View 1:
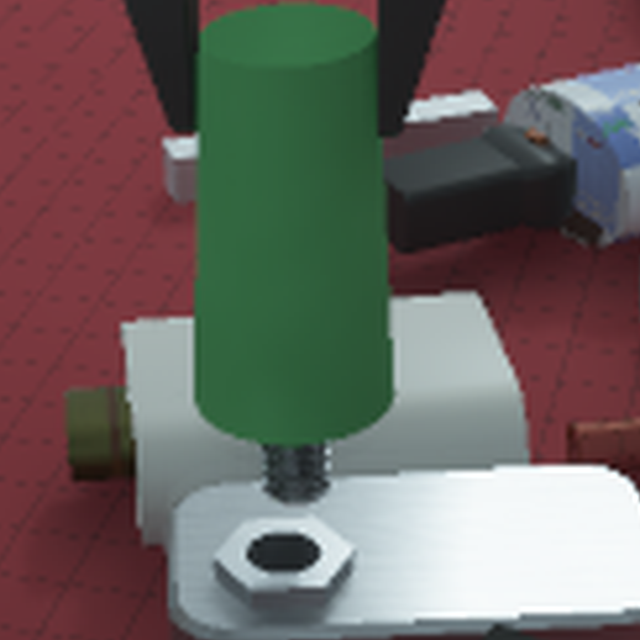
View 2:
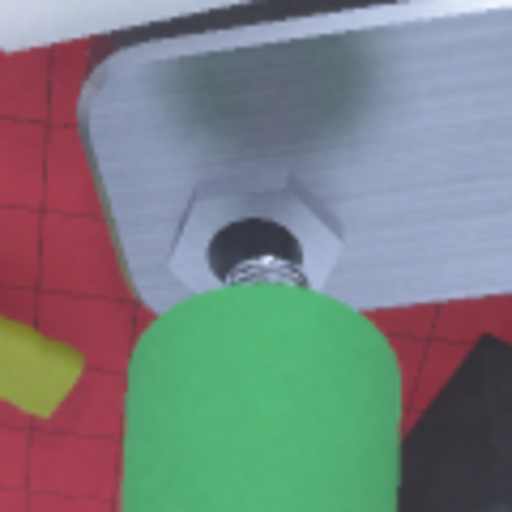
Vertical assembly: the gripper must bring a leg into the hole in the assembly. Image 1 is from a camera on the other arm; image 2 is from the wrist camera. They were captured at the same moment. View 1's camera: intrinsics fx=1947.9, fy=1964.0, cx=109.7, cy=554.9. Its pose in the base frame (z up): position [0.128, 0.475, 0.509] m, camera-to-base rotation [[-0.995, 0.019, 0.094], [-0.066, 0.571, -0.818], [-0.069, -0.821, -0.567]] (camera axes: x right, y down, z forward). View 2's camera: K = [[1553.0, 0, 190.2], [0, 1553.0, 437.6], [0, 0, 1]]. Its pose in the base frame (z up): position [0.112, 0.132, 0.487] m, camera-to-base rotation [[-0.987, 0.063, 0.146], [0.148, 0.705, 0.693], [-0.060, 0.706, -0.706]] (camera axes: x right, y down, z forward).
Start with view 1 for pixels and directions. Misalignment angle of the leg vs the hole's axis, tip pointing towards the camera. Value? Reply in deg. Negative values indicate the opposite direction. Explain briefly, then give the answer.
Tip at [295, 487]
50 mm back along its center line: [289, 160]
If it were straight, that would be at [290, 159]
The difference has a component of 0.3 px closer to the camera
At about 3.18 px/mm, that's 0.3 / 3.18 = 0.1 mm
Its rear end leans asin(0.1 / 50) = 0° that way
=> 0
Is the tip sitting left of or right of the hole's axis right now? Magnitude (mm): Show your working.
Tip at [295, 487], hole at [283, 552]
Gap along the axis ≈ 9.4 mm
Pushed straight in, it lands at [296, 542]
Its miss has a component of 13.5 px right
Scale that way ≈ 6.89 px/mm
Offset = 13.5 / 6.89 = 2.0 mm
=> right, 2.0 mm
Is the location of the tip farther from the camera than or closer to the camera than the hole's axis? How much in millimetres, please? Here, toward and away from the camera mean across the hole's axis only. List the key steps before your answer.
View 1: tip at [295, 487], hole at [283, 552]
View 2: tip at [267, 290], hole at [254, 256]
Let g be the gap along the axis, d the offset away from view 1's camera, and s the offset to the right in view 1
s ≈ 2.0 mm
In view 1 it looks 9.2 mm out along the axis: 0.82 g + 0.57 d = 9.2
In view 2 it looks 3.6 mm out along the axis: 0.62 g - 0.77 d - 0.12 s = 3.6
Solving: g = 9.4 mm, d = 2.6 mm
=> farther, 2.6 mm
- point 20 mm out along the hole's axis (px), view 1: [280, 433]
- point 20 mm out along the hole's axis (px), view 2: [249, 375]
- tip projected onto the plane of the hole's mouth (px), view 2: [269, 237]
